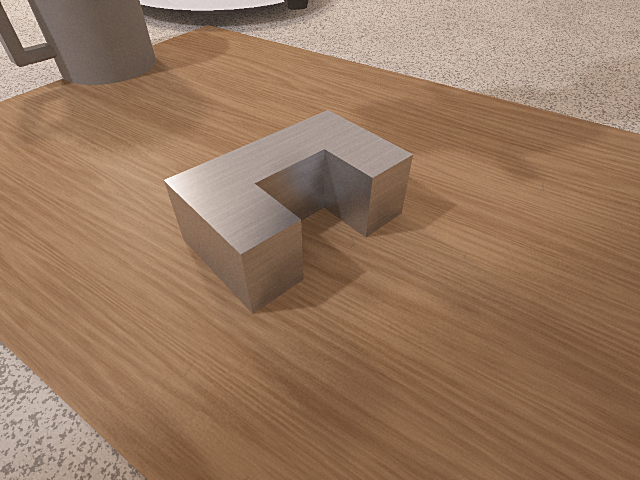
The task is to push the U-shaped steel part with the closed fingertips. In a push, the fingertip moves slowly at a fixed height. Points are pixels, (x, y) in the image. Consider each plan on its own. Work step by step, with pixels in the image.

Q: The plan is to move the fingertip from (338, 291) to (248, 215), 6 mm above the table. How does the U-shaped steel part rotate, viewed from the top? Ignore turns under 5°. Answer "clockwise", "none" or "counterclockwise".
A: Center of mass: (290, 194)
Looking along the push, its line passes 16 mm left of the center of mass.
Pushing on the left turns it clockwise.
Answer: clockwise

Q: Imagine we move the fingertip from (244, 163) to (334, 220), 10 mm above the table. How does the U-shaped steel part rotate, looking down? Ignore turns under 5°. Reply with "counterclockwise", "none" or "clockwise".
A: Center of mass: (290, 194)
Looking along the push, its line passes 8 mm left of the center of mass.
Pushing on the left turns it clockwise.
Answer: clockwise

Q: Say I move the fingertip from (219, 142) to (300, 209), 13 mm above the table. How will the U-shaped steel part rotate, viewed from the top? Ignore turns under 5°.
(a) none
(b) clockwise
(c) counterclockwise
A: Center of mass: (290, 194)
The line of the push goes through the center of mass.
That leaves almost no lever to turn it.
Answer: a

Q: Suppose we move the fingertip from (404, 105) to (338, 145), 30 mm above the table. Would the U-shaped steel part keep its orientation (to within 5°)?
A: Center of mass: (290, 194)
Looking along the push, its line passes 1 mm left of the center of mass.
That leaves almost no lever to turn it.
Answer: Yes.

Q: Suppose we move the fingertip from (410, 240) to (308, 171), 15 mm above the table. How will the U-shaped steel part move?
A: Center of mass: (290, 194)
Looking along the push, its line passes 21 mm right of the center of mass.
Pushing on the right turns it counterclockwise.
Answer: It slides, and turns counterclockwise by about 45° (seen from above).

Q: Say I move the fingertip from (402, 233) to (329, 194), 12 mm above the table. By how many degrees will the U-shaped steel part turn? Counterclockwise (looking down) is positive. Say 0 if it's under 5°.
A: Center of mass: (290, 194)
Looking along the push, its line passes 17 mm right of the center of mass.
Pushing on the right turns it counterclockwise.
Answer: 28
